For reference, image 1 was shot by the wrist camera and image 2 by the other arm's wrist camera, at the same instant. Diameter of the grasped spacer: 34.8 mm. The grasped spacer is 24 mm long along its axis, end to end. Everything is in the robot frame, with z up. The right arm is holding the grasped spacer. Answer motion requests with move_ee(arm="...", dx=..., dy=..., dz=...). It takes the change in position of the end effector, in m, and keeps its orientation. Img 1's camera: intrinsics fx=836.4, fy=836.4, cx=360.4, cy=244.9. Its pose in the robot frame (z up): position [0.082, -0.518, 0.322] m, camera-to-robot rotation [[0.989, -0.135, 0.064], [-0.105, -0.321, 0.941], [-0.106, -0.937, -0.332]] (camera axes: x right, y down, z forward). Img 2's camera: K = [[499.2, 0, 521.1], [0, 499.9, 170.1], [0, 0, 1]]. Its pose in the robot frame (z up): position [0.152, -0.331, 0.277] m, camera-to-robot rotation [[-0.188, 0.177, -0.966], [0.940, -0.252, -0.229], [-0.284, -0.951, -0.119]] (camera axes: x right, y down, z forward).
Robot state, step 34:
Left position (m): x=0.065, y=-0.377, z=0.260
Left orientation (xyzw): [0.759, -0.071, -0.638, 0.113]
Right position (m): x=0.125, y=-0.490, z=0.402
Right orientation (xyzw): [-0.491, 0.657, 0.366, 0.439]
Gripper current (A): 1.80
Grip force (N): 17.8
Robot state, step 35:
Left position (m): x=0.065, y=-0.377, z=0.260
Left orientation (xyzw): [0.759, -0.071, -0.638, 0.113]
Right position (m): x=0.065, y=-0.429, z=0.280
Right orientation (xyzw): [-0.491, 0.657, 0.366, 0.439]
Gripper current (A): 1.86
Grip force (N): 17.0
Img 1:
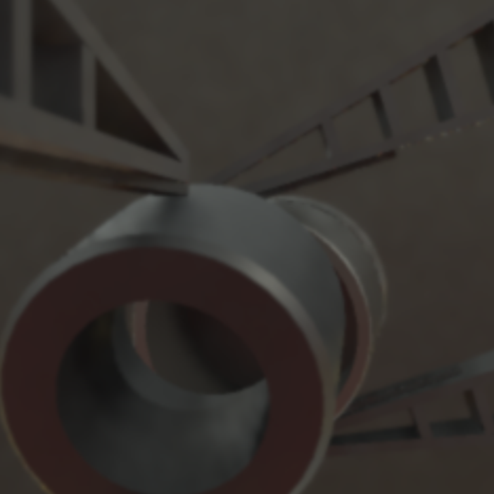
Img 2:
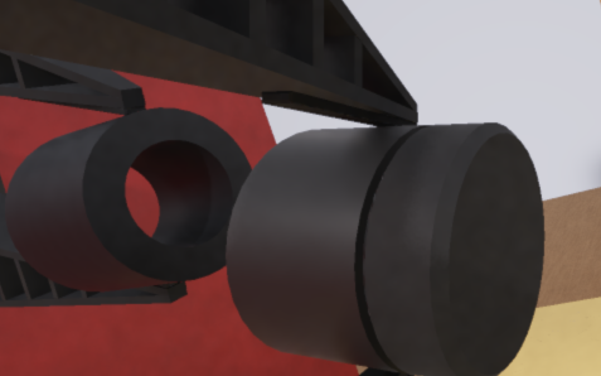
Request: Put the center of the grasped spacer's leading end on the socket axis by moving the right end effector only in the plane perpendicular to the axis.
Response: move_ee(arm="right", dx=-0.003, dy=-0.001, dz=-0.009)
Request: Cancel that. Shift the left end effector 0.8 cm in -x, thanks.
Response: move_ee(arm="left", dx=-0.008, dy=0.000, dz=0.000)
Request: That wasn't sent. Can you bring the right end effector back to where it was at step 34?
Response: move_ee(arm="right", dx=0.060, dy=-0.061, dz=0.122)
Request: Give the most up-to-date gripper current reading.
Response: 1.86 A
